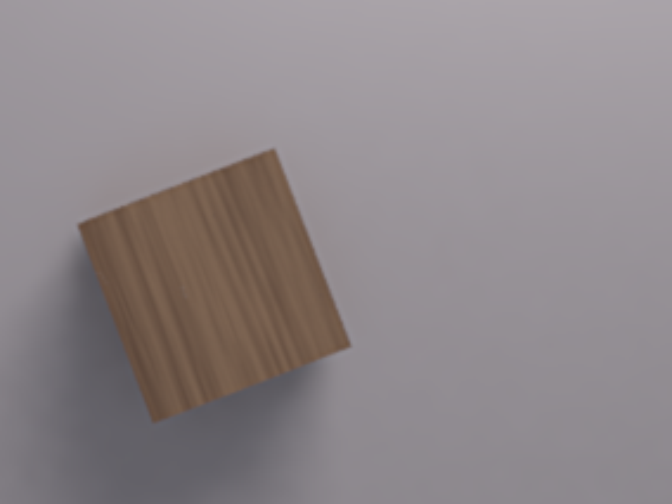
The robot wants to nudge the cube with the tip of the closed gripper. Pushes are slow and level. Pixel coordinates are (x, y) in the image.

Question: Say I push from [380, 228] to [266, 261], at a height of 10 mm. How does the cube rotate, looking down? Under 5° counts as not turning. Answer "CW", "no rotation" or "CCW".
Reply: no rotation
